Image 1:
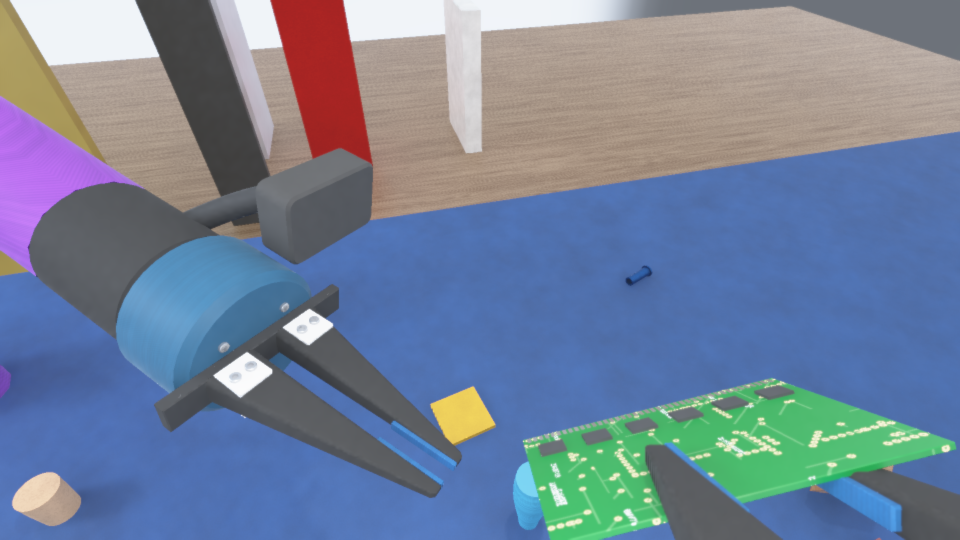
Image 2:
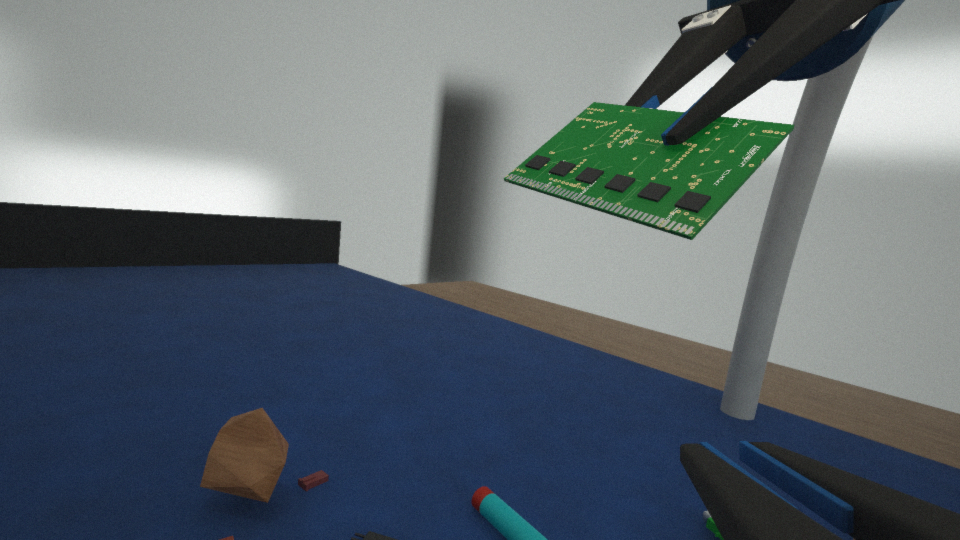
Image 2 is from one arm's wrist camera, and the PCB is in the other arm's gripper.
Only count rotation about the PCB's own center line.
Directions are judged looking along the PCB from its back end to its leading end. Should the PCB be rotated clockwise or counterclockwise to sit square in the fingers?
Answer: clockwise
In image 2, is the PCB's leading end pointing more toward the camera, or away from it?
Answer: toward
